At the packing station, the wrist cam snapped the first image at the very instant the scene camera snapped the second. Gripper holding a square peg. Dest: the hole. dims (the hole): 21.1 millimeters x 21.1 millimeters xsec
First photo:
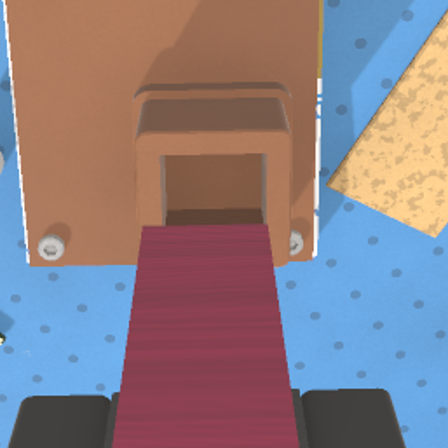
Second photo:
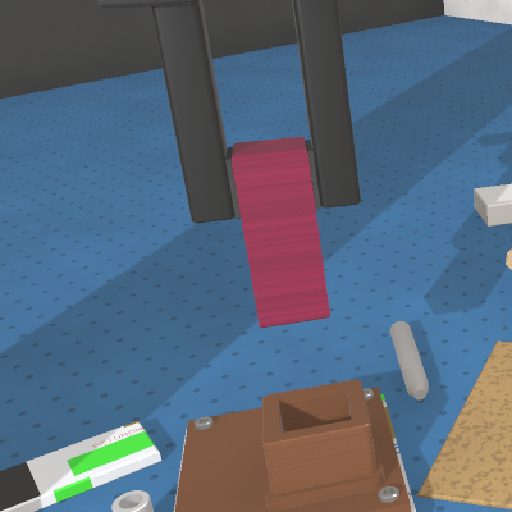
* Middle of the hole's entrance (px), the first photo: (214, 202)
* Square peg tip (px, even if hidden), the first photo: (206, 276)
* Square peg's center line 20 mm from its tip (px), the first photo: (206, 361)
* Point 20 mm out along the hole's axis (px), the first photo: (215, 258)
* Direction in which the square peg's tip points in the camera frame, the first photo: [-0.02, -0.29, 0.96]
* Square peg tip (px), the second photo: (294, 310)
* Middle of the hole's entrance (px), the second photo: (314, 409)
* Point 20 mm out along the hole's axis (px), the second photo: (305, 350)
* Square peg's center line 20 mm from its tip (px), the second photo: (284, 247)
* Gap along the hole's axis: 31.4 mm
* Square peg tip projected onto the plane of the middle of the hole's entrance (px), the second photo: (308, 403)
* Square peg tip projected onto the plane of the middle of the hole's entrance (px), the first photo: (205, 184)
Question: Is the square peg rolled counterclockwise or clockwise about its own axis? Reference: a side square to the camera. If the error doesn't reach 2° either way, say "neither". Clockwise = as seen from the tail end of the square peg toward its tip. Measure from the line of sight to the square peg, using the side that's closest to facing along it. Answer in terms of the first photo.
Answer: neither
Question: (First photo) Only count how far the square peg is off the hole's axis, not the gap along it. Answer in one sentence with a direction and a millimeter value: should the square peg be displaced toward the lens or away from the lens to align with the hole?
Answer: It should be displaced 4.1 mm away from the lens.
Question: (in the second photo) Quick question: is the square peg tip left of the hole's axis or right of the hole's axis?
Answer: Left
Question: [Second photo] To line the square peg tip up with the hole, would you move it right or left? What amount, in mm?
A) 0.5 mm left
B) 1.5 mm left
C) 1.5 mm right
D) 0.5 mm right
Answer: C
